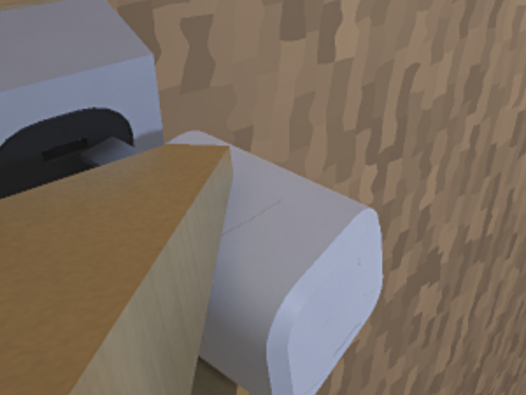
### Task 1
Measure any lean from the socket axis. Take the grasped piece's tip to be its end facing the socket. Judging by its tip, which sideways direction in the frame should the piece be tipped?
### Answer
Right
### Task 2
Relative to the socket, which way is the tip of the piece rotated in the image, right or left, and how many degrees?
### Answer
Left, 17 degrees
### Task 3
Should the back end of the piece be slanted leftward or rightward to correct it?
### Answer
It should be slanted leftward.
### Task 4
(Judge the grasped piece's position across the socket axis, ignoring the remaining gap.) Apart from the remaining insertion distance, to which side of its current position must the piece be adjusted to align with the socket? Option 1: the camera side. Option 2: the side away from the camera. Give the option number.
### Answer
1
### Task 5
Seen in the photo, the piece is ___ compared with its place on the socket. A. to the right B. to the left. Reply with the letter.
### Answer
A
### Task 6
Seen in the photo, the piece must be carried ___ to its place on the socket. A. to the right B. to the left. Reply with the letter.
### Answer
B
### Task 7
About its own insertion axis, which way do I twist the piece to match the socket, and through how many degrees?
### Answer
Clockwise, through 3 degrees.
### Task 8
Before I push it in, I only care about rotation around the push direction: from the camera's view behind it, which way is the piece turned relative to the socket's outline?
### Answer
Counterclockwise
